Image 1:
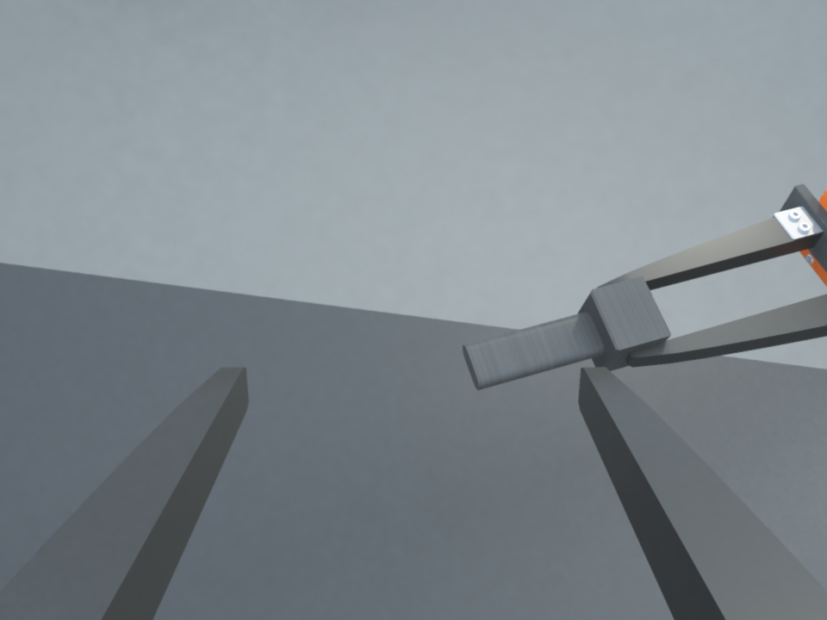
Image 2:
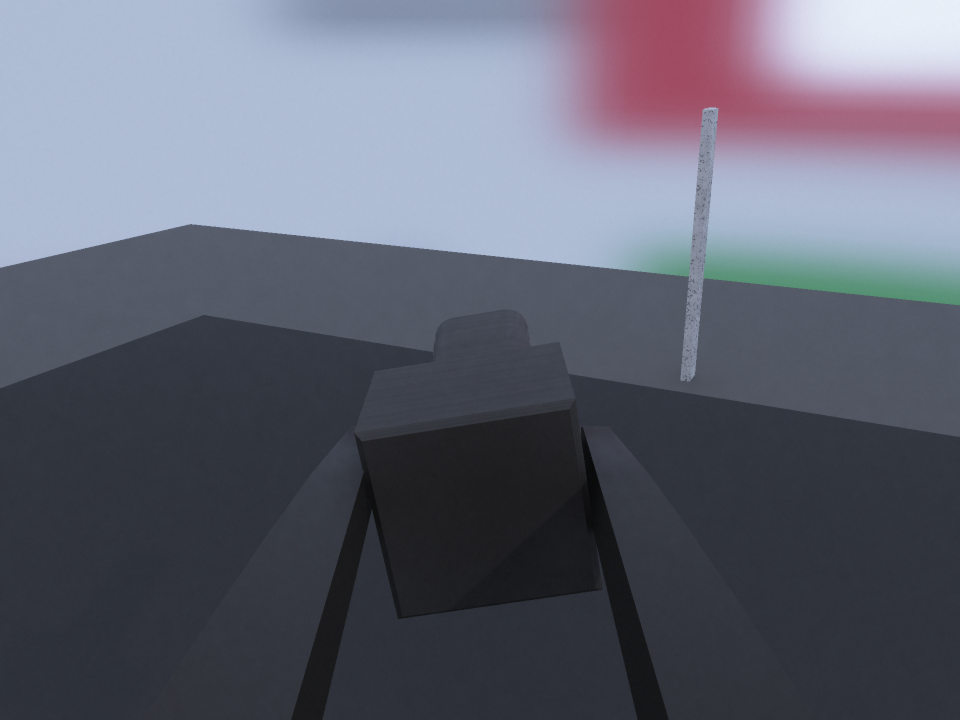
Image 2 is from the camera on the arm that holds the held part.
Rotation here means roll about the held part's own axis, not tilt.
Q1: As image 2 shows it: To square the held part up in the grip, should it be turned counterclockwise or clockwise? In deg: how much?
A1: Clockwise, 10 deg
